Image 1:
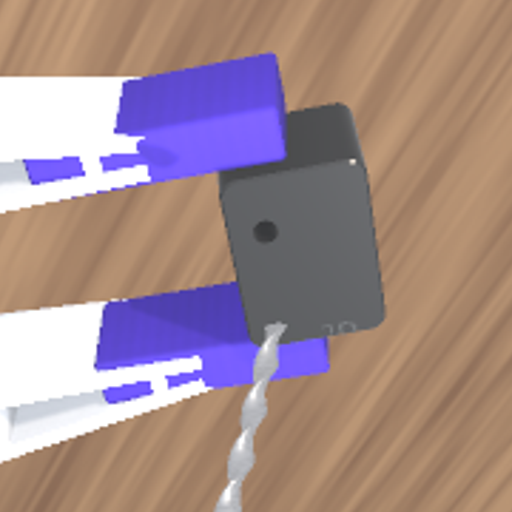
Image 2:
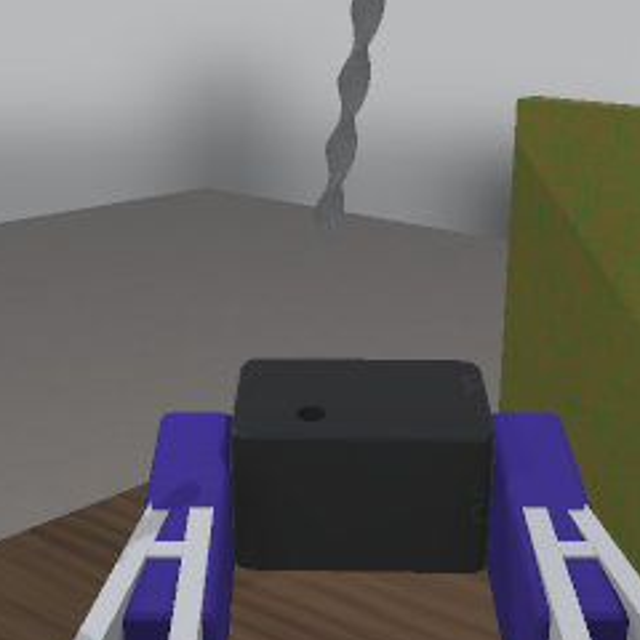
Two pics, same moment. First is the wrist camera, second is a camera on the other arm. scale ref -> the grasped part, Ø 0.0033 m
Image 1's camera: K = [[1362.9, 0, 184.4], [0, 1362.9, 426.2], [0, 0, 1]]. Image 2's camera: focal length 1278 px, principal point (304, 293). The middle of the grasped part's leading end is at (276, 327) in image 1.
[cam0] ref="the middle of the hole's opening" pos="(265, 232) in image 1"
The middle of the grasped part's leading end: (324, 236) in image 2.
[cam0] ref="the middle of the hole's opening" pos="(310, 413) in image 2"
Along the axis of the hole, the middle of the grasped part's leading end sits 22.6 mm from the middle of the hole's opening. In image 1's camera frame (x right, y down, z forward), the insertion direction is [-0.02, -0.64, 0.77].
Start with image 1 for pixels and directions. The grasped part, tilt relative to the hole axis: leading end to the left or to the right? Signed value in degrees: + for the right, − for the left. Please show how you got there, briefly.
Leading end at (276, 327)
30 mm back along its center line: (231, 499)
If it were straight, that would be at (294, 471)
The difference has a component of 66.9 px to the left
At about 8.08 px/mm, that's 66.9 / 8.08 = 8.3 mm
Its tail end leans asin(8.3 / 30) = 16° that way, so its leading end points to the right
=> +16

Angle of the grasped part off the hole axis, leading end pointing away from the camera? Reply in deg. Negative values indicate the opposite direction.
-10

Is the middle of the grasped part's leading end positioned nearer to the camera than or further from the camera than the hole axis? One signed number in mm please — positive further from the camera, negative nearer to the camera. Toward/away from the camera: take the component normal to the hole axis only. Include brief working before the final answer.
Image 1: leading end at (276, 327), hole at (265, 232)
Image 2: leading end at (324, 236), hole at (310, 413)
Let g be the gap along the axis, d the offset away from image 1's camera, and s the offset to the right in image 1
s ≈ -0.3 mm
In image 1 it looks 13.2 mm out along the axis: 0.53 g + 0.85 d = 13.2
In image 2 it looks 19.9 mm out along the axis: 0.89 g - 0.03 d + 0.45 s = 19.9
Solving: g = 22.6 mm, d = 1.5 mm
=> +1.5

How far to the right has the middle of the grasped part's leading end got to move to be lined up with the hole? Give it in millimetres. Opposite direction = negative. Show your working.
Leading end at (276, 327), hole at (265, 232)
Gap along the axis ≈ 22.6 mm
Pushed straight in, it lands at (264, 240)
Its miss has a component of 1.7 px to the left
Scale that way ≈ 6.63 px/mm
Offset = 1.7 / 6.63 = 0.3 mm
=> +0.3

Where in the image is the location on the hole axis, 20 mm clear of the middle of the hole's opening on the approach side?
(275, 308)

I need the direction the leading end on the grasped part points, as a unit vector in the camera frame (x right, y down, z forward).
[0.23, -0.76, 0.60]

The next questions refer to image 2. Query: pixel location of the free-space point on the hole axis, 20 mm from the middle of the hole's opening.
(311, 257)

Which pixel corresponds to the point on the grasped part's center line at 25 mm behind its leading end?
(361, 38)

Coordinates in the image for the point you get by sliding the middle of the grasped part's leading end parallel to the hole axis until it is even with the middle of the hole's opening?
(322, 415)

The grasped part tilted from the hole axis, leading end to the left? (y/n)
yes

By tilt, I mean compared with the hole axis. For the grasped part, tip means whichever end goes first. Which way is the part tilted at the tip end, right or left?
Left
